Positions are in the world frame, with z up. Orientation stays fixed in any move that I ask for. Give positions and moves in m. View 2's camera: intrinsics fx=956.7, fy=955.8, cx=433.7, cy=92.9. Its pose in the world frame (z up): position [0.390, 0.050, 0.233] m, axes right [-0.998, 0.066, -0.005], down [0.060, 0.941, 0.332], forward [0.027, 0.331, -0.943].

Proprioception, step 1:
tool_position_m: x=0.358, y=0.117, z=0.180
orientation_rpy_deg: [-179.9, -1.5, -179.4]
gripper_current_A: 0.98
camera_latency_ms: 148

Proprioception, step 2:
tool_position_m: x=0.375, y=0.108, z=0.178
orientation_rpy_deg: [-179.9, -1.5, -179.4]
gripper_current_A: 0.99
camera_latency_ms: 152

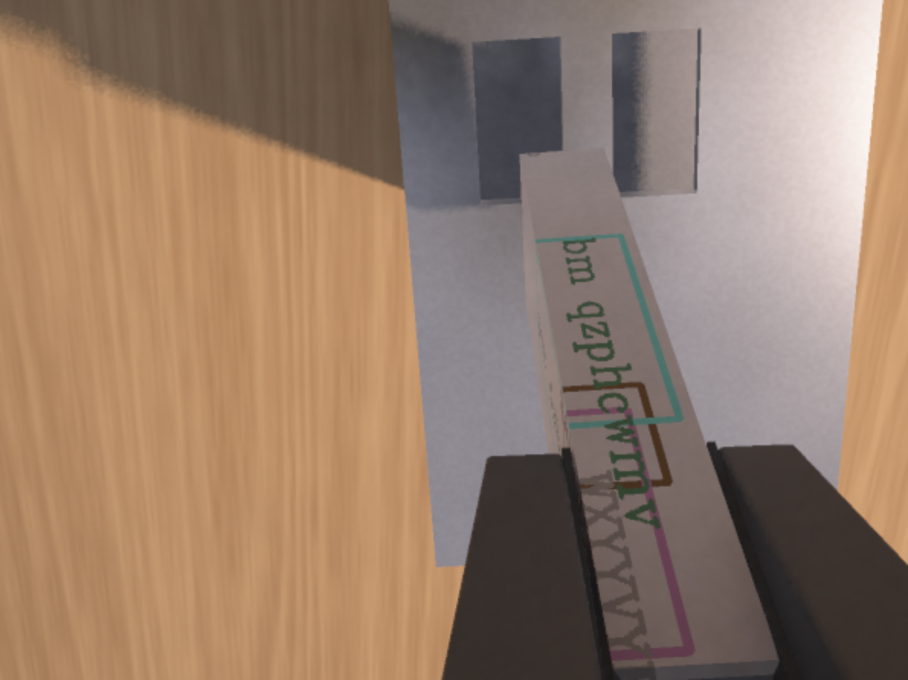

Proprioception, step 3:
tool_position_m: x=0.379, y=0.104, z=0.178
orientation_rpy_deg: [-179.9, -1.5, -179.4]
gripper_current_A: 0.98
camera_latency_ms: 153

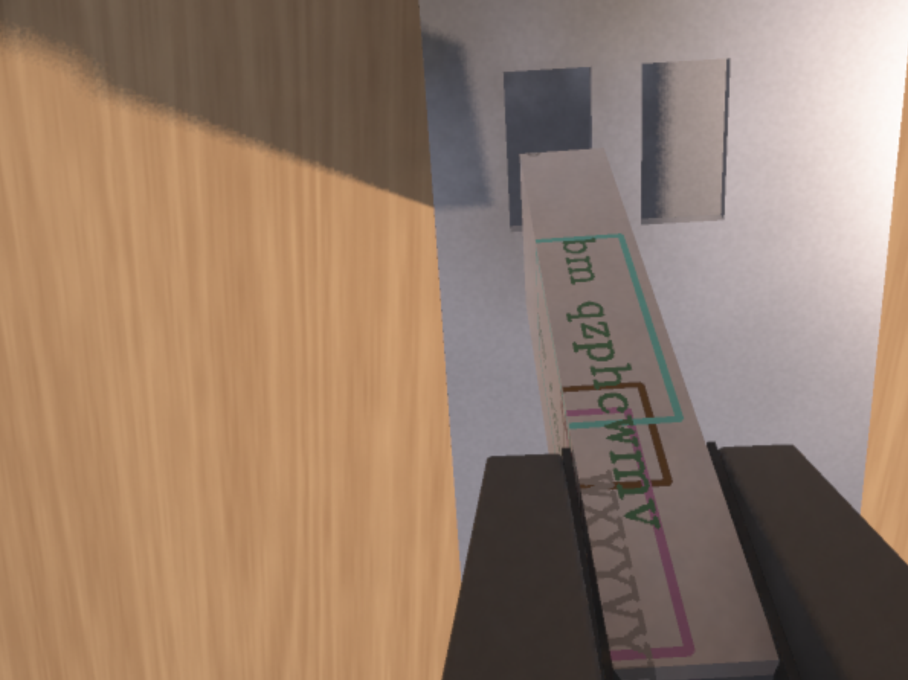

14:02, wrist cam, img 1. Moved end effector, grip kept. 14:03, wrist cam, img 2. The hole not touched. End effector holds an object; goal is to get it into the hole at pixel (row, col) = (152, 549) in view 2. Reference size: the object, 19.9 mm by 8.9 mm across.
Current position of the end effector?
x=0.379, y=0.104, z=0.178
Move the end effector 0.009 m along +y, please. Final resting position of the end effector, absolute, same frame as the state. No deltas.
x=0.379, y=0.113, z=0.178
